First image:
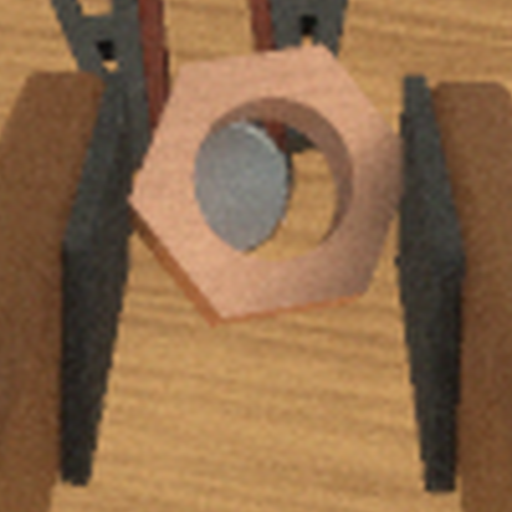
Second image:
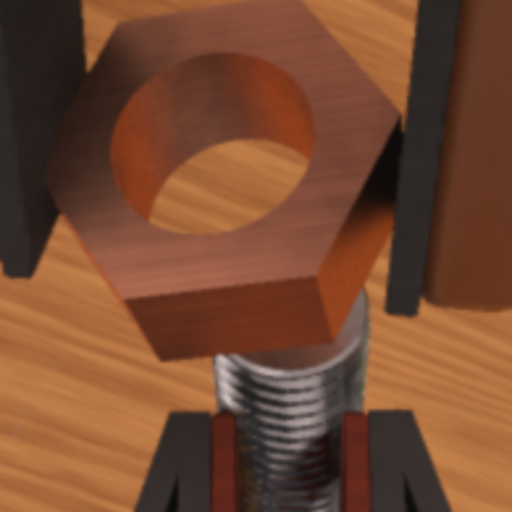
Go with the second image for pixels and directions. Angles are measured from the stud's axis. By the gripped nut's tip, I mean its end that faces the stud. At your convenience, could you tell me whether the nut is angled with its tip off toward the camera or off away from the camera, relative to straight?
Away
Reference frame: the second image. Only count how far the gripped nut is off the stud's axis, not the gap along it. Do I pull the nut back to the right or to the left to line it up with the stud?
right
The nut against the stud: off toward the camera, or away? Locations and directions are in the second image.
away
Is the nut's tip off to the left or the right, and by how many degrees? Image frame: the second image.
The right, 8°
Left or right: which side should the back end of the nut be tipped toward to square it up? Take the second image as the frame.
Right
